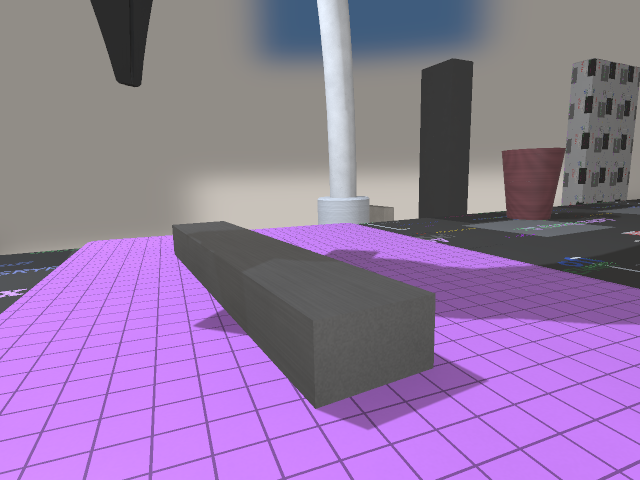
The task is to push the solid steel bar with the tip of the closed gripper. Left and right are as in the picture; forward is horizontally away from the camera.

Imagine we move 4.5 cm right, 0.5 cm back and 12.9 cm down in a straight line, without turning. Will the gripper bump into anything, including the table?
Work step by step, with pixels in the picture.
Path of the gripper's tip: [129, 85] to [213, 287]
Height above the table: 11.4 cm to -1.5 cm
After 9.8 cm, a finger hits the solid steel bar at [193, 232].
Answer: Yes
